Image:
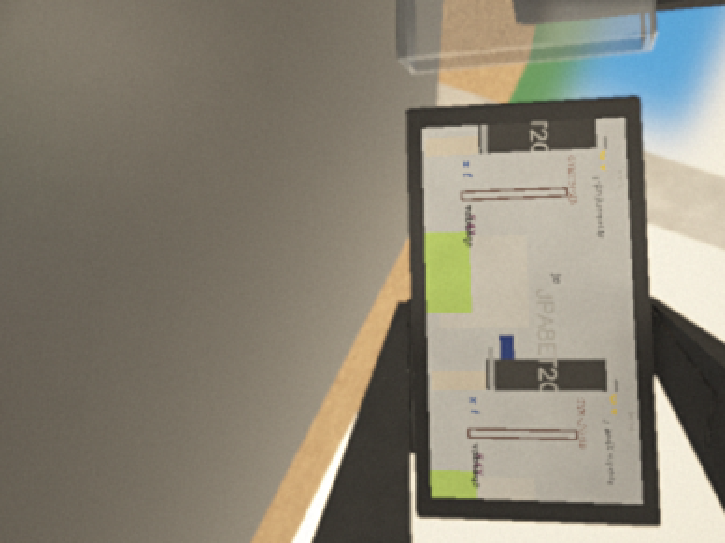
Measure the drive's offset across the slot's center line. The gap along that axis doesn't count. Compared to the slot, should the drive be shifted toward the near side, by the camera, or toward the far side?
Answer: Toward the far side, 3 mm.

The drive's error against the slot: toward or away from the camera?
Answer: Toward

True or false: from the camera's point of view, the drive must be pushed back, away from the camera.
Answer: True

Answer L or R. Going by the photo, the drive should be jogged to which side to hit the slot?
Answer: R
